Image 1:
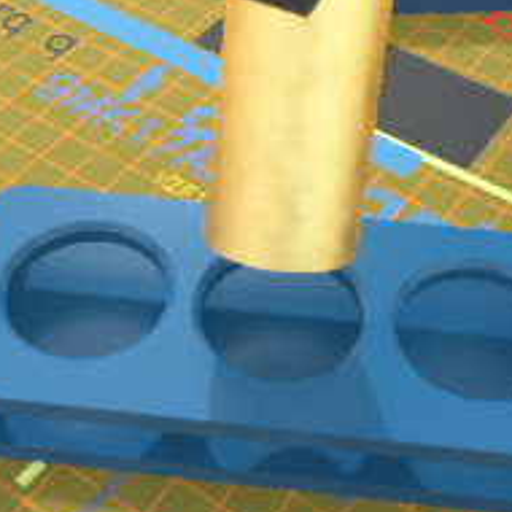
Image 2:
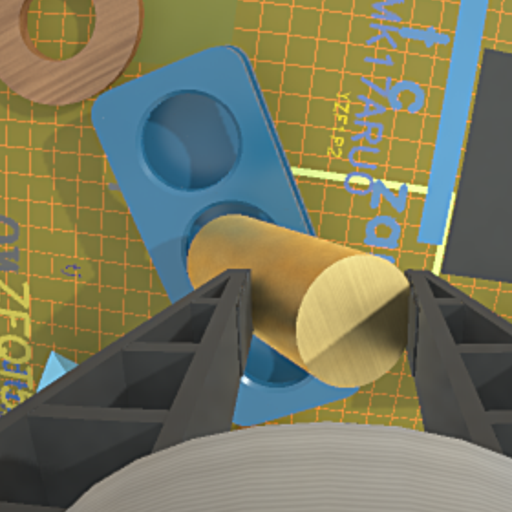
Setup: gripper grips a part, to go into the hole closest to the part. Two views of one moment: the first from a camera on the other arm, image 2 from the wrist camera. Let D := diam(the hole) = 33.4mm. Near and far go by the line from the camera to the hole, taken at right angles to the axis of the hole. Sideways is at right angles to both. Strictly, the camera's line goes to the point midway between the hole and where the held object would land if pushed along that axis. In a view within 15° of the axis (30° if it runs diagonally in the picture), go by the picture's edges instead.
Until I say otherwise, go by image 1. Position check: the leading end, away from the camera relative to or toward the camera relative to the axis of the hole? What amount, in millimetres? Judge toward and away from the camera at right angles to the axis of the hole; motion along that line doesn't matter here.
Away, 3 mm
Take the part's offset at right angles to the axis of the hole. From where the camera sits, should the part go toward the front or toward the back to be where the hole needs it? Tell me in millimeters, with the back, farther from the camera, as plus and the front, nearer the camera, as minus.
-3 mm
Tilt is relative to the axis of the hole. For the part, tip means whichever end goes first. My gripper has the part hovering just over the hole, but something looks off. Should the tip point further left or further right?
Further right.
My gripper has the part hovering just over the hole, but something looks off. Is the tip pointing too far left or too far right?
Too far left.
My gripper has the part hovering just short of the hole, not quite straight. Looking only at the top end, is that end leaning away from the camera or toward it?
Away from the camera.
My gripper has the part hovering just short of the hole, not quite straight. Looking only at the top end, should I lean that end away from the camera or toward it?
Toward the camera.
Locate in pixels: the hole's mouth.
x=281, y=306
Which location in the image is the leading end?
x=279, y=243
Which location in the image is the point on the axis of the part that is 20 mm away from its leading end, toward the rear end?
x=291, y=144
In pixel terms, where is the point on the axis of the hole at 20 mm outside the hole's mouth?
x=285, y=241
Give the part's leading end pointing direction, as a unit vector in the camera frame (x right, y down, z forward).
[-0.12, 0.96, 0.25]
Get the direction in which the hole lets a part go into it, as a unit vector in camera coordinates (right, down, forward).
[-0.03, 0.72, 0.69]
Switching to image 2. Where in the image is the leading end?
x=232, y=261
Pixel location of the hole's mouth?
x=232, y=251
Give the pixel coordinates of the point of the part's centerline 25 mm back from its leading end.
x=262, y=276
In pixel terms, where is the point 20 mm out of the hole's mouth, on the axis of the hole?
x=224, y=271
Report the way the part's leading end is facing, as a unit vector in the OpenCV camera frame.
[-0.48, -0.19, 0.86]
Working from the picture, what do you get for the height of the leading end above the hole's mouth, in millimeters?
16 mm
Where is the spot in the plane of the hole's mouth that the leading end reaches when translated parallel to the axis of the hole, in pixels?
x=238, y=245
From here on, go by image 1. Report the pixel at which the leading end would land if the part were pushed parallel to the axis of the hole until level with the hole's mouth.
x=276, y=295
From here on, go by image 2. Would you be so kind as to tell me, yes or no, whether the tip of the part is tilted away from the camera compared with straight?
Yes
